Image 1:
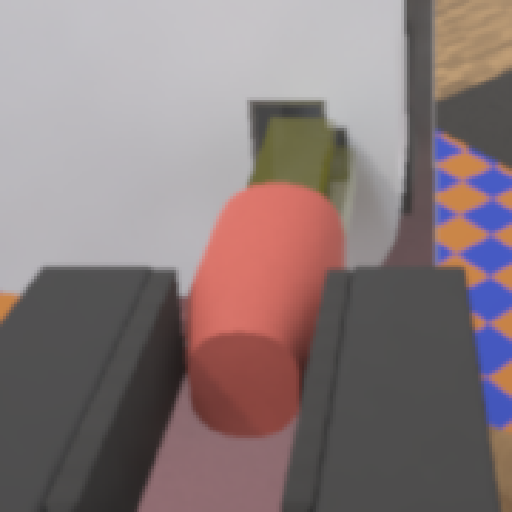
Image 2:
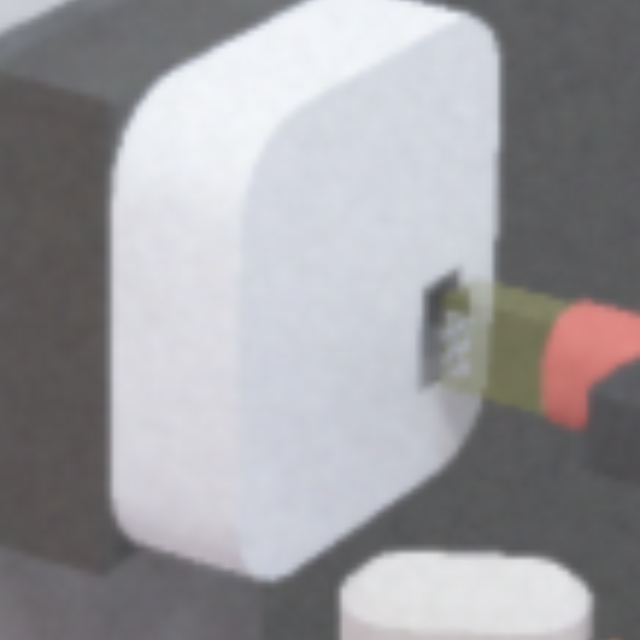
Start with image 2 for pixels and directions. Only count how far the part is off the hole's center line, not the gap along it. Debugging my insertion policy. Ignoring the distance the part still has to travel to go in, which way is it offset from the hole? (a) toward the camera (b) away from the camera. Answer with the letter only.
b
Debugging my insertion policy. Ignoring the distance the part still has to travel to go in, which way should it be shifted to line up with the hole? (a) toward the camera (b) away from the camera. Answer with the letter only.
a
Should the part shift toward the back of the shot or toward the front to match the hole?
Toward the front
